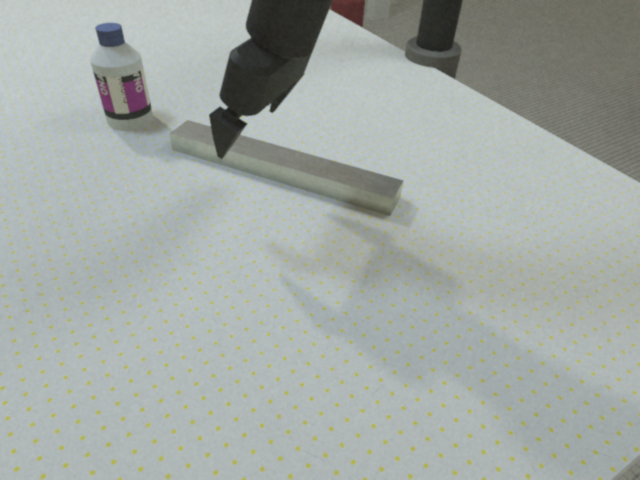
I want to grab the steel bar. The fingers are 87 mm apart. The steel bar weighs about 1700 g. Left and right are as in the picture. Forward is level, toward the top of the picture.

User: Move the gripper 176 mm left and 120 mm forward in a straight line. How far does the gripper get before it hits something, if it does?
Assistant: About 194 mm
